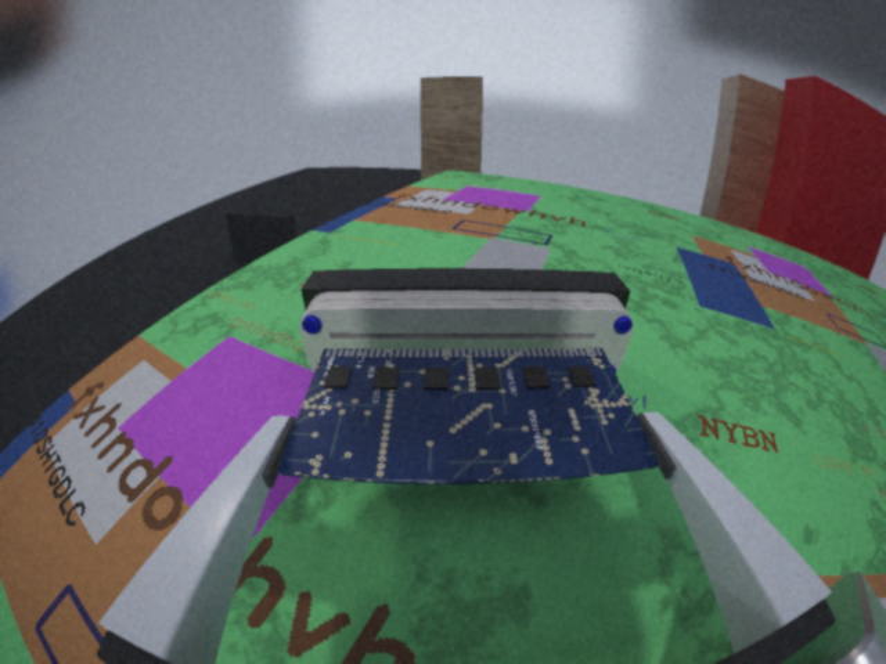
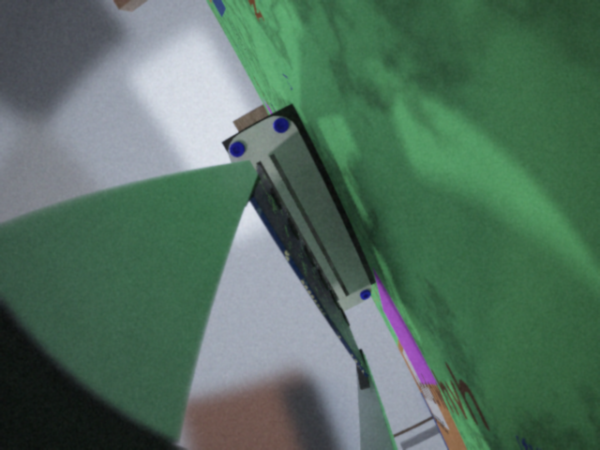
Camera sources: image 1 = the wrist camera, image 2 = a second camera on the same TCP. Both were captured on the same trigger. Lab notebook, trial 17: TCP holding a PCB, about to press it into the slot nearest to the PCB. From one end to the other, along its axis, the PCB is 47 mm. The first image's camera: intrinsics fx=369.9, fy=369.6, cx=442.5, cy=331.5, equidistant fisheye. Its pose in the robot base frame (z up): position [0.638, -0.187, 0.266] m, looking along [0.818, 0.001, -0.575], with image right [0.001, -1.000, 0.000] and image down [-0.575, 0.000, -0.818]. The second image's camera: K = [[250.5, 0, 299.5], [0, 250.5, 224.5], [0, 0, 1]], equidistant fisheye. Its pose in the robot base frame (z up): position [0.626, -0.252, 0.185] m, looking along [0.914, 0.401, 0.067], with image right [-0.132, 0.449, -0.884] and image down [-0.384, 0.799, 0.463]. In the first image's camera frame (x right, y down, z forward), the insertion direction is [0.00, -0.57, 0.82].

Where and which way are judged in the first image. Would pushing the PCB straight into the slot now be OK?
Yes. It's lined up and straight, so guide it straight in.
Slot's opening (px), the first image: [464, 336]
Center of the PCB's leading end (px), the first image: [466, 350]
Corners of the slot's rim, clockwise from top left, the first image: [333, 333], [591, 333], [590, 338], [334, 338]
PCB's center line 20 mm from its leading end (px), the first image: [469, 396]
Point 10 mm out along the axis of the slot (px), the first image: [466, 355]
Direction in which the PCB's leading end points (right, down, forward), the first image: [0.00, -0.57, 0.82]
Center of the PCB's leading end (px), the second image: [306, 250]
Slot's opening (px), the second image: [304, 242]
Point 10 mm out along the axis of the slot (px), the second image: [307, 252]
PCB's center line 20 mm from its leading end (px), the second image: [314, 273]
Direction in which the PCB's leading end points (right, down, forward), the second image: [-0.13, -0.39, 0.91]
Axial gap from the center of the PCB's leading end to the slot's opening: 8 mm
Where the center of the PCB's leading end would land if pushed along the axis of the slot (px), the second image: [304, 242]
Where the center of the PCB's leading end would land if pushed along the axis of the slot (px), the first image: [465, 335]
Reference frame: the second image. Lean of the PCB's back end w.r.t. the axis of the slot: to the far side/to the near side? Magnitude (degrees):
0°
